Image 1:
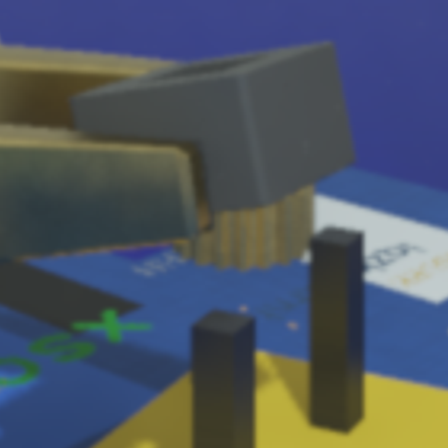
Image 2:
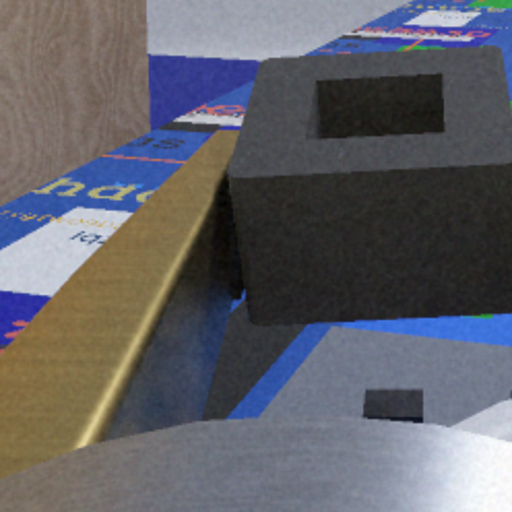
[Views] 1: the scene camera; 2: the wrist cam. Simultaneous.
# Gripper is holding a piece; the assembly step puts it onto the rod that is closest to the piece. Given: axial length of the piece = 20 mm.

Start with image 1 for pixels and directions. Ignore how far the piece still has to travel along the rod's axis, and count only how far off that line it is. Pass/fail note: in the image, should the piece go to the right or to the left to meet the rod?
To the left
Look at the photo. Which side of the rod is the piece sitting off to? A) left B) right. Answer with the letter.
B
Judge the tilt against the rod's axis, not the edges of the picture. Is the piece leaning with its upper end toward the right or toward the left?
Its upper end is leaning toward the left.
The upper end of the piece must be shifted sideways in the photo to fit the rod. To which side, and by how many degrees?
Right, 10°
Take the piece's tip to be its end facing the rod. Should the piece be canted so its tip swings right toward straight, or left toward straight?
Left
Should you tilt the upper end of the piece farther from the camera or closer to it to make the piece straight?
closer
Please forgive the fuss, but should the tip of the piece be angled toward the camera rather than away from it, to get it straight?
No
